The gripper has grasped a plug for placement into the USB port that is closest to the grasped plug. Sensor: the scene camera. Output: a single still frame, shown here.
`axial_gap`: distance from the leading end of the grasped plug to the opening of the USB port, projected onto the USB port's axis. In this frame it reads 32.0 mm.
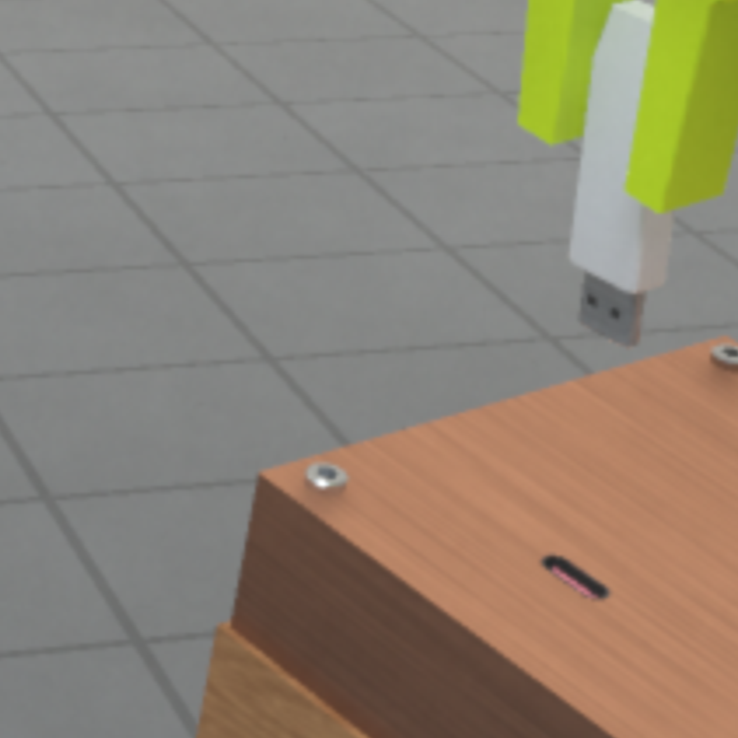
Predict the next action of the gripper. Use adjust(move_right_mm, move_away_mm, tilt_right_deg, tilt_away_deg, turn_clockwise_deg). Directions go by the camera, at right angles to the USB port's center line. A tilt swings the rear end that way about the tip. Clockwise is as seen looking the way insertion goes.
adjust(2.5, 3.0, 5, -2, -3)
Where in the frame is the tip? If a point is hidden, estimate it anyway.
[608, 333]
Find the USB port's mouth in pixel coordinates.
[575, 577]
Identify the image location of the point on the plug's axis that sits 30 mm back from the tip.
[642, 71]
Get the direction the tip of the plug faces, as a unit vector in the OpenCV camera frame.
[-0.08, 0.93, 0.35]
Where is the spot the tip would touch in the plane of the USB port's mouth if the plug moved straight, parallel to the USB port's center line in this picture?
[550, 585]
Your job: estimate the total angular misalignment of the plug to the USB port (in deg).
5 deg
